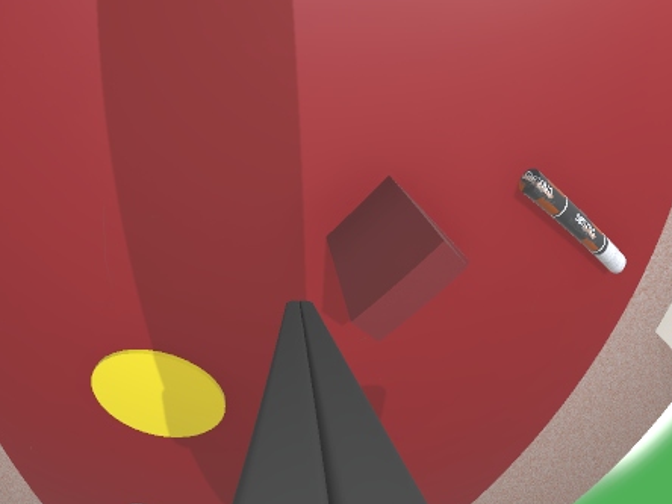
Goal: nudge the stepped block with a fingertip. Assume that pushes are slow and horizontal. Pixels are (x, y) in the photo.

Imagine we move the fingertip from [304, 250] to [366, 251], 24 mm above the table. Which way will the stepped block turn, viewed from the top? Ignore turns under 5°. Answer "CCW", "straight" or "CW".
CCW
